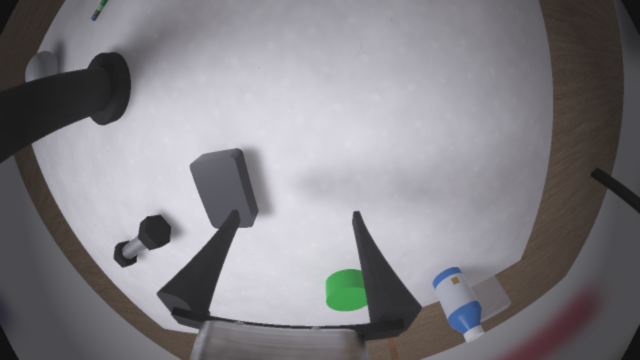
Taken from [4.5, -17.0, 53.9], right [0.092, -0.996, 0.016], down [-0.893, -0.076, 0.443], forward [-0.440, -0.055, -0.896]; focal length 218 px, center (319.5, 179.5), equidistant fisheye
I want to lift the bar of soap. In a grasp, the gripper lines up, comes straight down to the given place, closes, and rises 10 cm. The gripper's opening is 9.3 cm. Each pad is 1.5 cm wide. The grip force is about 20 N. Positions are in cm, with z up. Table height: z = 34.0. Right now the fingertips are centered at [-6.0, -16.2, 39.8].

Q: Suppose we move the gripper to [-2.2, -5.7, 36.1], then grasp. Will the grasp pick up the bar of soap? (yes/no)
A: no
